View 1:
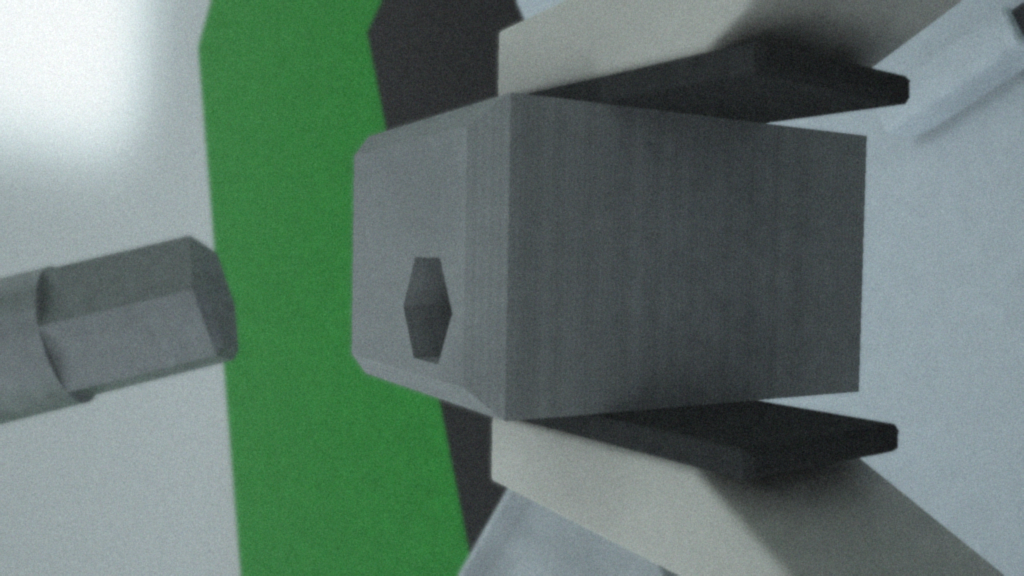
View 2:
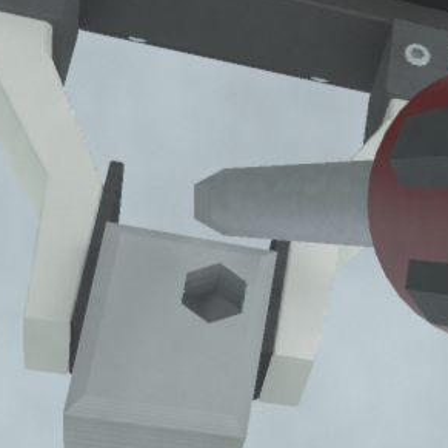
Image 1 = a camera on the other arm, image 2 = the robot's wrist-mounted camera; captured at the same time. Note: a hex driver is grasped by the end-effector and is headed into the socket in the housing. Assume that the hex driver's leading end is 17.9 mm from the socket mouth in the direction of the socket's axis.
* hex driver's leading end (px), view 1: (220, 297)
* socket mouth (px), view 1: (426, 309)
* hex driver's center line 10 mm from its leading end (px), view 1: (70, 334)
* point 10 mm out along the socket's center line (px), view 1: (308, 310)
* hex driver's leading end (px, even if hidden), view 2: (222, 202)
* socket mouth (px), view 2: (214, 292)
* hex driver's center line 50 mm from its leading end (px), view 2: (350, 203)
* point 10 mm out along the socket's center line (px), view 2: (220, 266)
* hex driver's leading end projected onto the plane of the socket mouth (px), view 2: (212, 253)
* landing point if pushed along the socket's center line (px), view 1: (459, 296)
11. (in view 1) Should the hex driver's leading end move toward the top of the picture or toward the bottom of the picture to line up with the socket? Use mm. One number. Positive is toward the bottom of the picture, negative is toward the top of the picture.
+1.0
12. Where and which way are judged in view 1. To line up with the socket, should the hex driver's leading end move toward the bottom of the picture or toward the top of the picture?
down
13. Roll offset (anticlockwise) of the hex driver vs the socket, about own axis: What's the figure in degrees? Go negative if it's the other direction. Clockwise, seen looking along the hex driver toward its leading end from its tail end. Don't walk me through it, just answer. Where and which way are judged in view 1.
+14
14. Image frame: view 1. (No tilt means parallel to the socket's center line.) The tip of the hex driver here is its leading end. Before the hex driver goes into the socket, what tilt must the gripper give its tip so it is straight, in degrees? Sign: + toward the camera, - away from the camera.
-24°
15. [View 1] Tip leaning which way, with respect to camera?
Toward the camera.
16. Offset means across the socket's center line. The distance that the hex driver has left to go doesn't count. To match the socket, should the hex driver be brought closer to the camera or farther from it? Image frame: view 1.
Farther
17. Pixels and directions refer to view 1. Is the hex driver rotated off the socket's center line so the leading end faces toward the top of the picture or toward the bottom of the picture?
up
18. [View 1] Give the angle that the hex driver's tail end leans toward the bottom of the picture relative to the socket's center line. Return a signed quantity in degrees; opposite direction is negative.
+14
